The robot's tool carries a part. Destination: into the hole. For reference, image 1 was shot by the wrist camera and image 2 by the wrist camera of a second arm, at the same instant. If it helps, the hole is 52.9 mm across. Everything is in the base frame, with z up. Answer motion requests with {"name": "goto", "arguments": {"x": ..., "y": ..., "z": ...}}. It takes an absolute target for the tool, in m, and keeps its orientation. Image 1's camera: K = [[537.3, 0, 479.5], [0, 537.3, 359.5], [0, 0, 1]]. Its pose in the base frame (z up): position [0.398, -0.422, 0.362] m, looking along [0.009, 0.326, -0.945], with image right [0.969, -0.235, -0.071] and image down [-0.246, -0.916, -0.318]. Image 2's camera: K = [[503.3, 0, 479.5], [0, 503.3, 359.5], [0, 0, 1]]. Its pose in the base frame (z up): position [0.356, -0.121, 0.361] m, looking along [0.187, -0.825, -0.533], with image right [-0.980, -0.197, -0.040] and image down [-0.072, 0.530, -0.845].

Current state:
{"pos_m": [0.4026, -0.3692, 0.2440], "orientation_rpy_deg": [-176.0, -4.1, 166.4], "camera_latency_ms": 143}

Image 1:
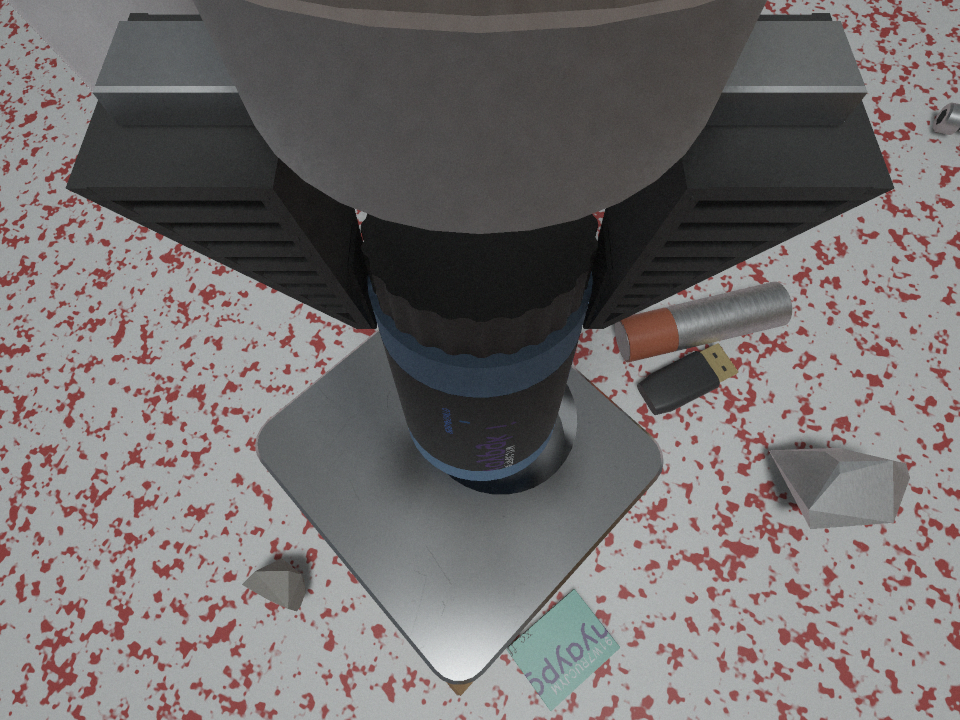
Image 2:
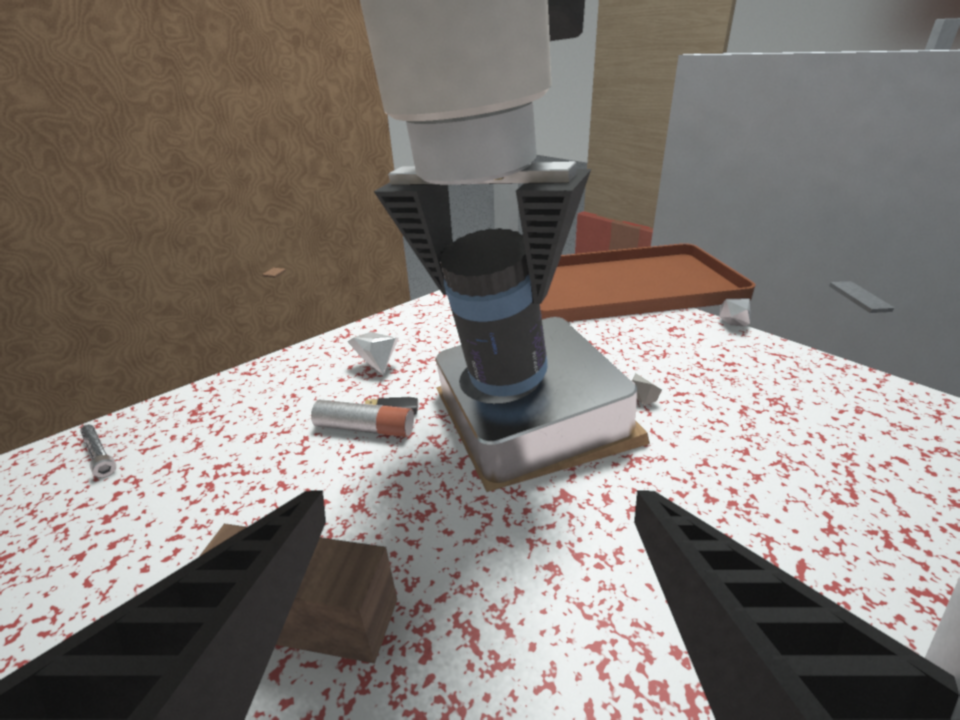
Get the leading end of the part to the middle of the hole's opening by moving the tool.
{"name": "goto", "arguments": {"x": 0.4083, "y": -0.3709, "z": 0.2374}}
